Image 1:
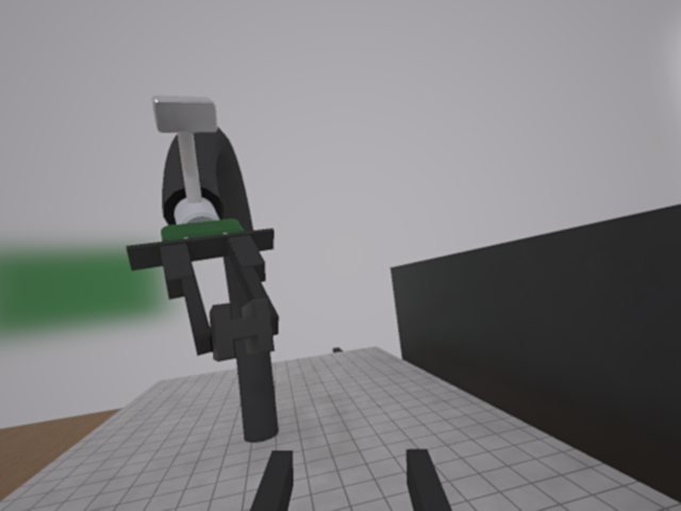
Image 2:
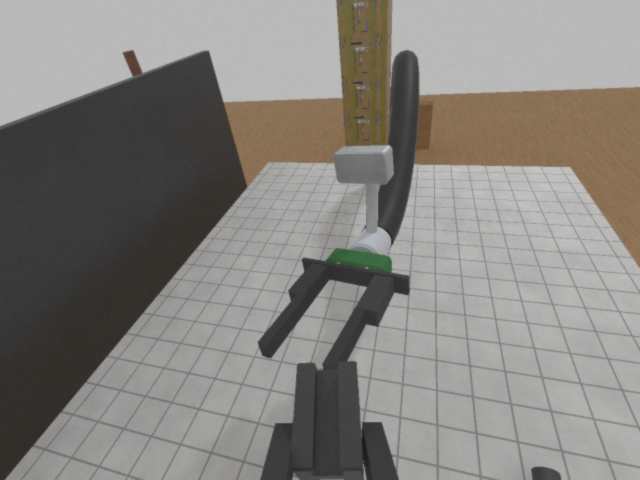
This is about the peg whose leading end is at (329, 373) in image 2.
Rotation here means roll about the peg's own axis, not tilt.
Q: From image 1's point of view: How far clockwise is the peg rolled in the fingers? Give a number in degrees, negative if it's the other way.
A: +5
